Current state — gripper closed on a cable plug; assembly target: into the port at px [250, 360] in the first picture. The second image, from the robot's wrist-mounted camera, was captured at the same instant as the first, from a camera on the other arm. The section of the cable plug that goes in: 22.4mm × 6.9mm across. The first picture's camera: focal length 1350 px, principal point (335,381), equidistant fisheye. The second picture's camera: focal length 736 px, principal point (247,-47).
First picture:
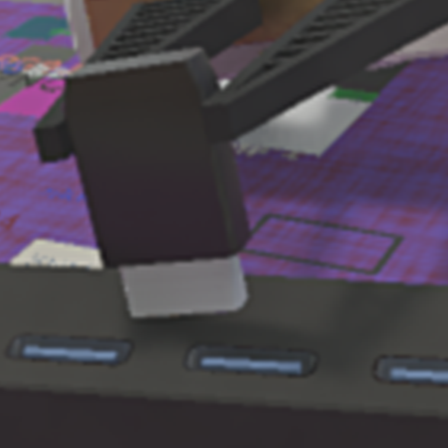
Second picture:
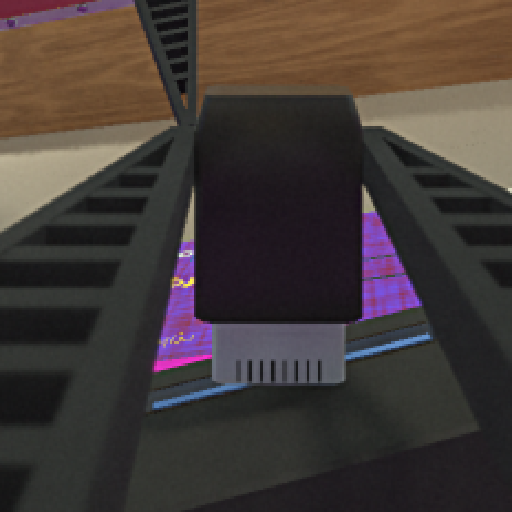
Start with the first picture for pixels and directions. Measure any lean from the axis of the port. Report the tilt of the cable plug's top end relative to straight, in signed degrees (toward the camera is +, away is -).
-9°
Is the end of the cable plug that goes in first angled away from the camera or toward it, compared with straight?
toward
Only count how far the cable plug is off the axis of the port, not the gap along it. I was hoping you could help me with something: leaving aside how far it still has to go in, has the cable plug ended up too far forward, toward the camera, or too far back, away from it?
back
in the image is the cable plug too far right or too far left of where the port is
too far left
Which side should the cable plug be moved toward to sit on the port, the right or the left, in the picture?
right
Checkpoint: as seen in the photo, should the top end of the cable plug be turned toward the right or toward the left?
right
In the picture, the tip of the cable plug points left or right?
right
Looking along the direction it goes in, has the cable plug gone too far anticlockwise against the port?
No
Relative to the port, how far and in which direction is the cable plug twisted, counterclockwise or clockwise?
It's twisted 6° clockwise.
